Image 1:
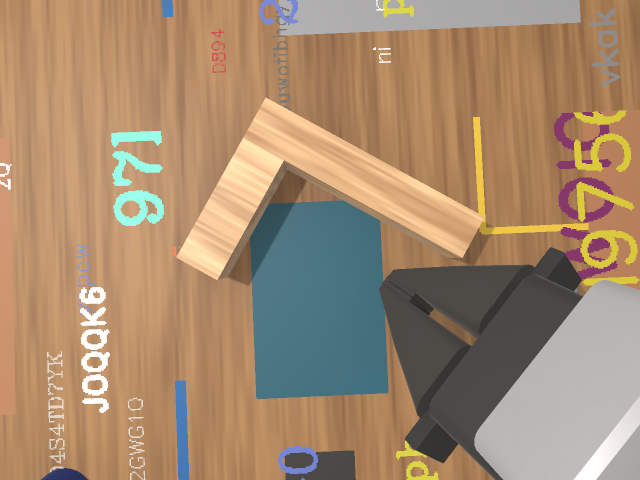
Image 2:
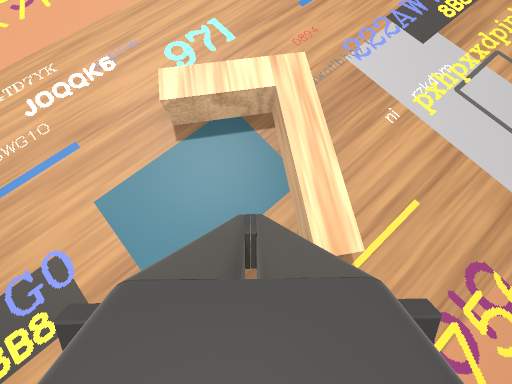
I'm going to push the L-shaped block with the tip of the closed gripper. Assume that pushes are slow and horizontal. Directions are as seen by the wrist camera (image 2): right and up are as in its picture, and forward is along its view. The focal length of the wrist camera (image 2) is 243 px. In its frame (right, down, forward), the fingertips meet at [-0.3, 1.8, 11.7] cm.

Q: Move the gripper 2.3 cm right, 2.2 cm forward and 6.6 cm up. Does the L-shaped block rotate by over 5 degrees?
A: Yes.

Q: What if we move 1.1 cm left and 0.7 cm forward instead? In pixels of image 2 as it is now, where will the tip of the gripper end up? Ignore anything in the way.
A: [229, 227]

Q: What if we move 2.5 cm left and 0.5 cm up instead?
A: [198, 219]

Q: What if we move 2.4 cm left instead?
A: [200, 229]
